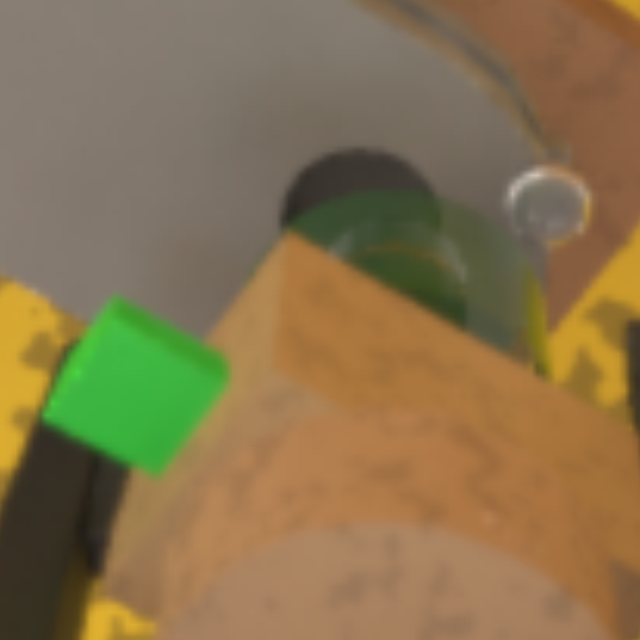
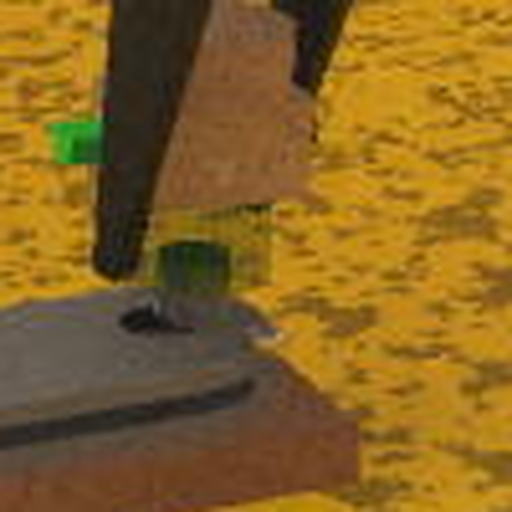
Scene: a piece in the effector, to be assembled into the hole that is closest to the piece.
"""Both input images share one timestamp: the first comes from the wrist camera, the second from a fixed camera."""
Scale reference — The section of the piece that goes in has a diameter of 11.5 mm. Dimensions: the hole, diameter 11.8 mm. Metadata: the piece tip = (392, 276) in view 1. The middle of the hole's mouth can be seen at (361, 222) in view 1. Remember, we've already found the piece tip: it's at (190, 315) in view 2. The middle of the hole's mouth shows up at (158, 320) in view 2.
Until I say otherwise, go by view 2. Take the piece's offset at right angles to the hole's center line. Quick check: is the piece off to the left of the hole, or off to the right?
It's off to the right.
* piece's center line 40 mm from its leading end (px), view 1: (388, 619)
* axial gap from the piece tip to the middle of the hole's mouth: 0.10 cm
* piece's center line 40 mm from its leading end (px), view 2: (203, 73)
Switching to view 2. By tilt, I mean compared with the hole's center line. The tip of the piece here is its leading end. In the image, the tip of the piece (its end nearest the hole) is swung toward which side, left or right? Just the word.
left
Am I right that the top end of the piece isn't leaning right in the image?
No
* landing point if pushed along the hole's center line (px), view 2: (190, 320)
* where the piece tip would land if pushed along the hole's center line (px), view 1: (392, 270)
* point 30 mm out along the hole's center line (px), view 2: (156, 141)
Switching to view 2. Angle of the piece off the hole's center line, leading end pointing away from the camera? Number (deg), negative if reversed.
-0.8
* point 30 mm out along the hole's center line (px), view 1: (329, 430)
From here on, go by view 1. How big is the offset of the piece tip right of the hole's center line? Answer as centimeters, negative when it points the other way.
0.31
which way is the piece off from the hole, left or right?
right
